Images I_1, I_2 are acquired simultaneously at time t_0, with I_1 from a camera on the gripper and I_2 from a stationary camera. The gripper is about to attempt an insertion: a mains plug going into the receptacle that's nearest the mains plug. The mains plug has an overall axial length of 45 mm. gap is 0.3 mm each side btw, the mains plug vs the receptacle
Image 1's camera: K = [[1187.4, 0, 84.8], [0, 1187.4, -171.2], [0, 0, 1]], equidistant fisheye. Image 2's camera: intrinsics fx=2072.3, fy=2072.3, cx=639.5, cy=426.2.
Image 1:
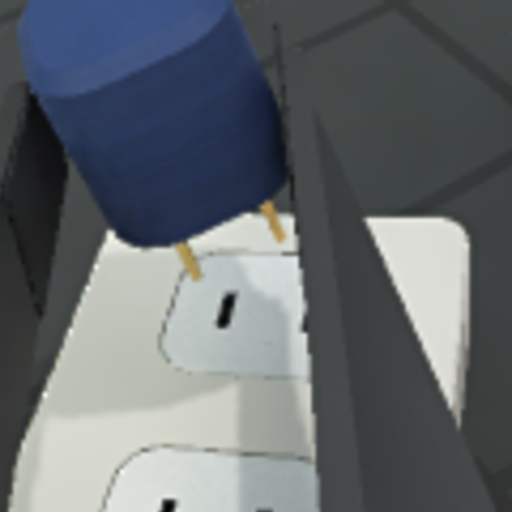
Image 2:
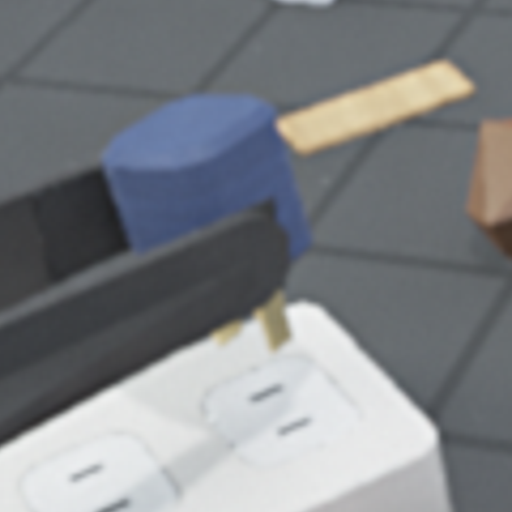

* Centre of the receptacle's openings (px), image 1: (268, 312)
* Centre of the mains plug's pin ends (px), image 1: (235, 249)
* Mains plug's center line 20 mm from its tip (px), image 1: (184, 147)
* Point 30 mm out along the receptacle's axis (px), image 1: (239, 168)
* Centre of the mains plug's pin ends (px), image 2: (256, 343)
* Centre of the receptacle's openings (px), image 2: (280, 409)
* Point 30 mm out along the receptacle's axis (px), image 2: (247, 281)
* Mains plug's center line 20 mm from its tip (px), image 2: (225, 247)
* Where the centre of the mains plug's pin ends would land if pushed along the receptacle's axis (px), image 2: (272, 403)
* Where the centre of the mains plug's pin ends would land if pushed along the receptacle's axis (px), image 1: (249, 313)
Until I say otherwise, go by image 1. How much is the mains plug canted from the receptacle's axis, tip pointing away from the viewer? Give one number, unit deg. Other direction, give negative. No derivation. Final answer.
-4.1
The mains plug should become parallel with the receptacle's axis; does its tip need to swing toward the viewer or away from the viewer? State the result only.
Away
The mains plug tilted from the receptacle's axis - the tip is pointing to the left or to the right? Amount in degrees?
10.5 degrees right
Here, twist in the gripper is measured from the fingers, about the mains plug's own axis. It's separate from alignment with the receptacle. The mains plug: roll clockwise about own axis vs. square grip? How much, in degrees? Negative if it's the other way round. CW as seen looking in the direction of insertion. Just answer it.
-14.8
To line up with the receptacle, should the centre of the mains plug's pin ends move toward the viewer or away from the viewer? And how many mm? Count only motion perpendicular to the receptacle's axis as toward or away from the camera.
0.6 mm toward
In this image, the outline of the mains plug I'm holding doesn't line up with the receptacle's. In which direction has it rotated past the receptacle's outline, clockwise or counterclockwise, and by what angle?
Counterclockwise, 28.4°.
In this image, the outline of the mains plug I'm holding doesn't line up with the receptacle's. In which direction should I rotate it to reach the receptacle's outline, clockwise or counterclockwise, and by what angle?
Clockwise, 28.4°.
